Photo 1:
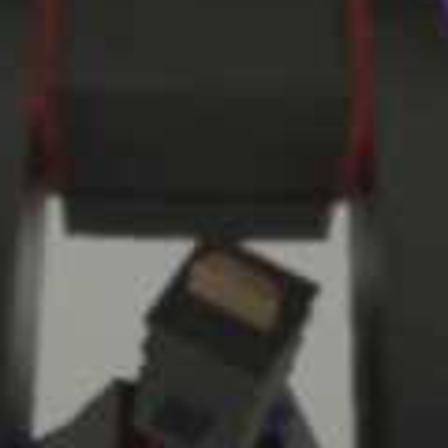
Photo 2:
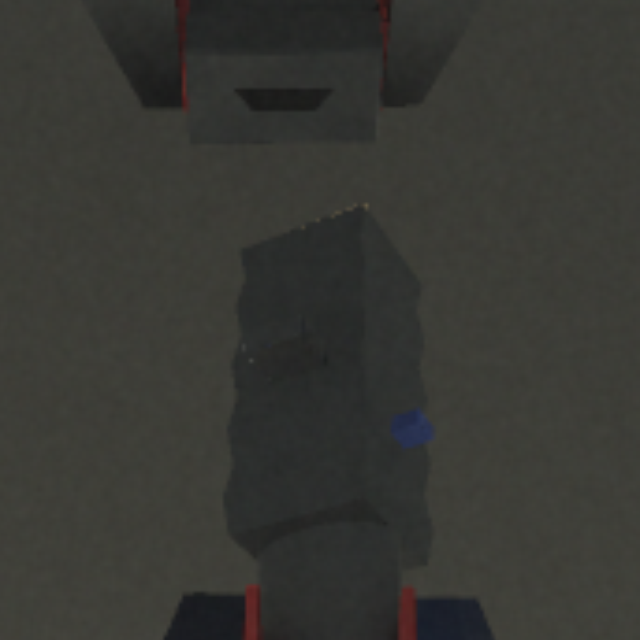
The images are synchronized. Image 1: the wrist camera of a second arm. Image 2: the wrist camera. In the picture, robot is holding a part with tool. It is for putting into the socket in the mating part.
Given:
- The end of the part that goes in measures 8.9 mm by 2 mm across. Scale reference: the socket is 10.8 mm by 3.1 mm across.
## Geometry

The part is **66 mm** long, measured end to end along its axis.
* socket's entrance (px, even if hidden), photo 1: x=197, y=174
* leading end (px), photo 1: x=240, y=275
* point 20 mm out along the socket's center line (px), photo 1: x=192, y=279
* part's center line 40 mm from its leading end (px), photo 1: x=205, y=421
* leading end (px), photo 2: x=332, y=222
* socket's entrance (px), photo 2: x=284, y=100
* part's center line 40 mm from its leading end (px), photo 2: x=329, y=574
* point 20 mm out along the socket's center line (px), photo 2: x=288, y=231
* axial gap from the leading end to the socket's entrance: 19 mm
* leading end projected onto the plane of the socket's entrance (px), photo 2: x=324, y=99
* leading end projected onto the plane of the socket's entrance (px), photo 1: x=250, y=176
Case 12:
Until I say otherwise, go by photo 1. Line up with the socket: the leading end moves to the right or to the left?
left
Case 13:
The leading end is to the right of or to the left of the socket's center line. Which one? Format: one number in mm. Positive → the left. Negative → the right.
-4
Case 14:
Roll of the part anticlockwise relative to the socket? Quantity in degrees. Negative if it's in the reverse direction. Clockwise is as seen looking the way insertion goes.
29
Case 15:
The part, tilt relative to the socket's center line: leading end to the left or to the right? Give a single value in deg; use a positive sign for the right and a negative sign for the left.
3
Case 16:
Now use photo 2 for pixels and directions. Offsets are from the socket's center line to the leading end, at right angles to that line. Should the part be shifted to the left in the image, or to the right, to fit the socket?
It should be shifted to the left.
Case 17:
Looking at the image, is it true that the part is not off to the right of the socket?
No
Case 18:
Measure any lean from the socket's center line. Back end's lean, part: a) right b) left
b
